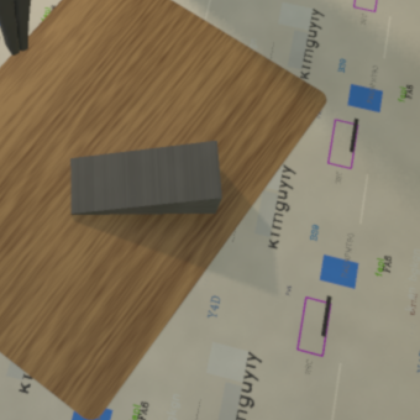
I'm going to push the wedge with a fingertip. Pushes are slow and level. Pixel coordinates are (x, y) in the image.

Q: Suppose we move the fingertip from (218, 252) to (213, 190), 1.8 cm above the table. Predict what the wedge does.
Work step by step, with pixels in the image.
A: In the image, it goes mostly up.
The center of mass is at (163, 180).
The push's line passes right of the center of mass.
Pushing up, right of the center of mass, turns it counterclockwise.
Answer: It slides, and turns counterclockwise by about 15° (seen from above).
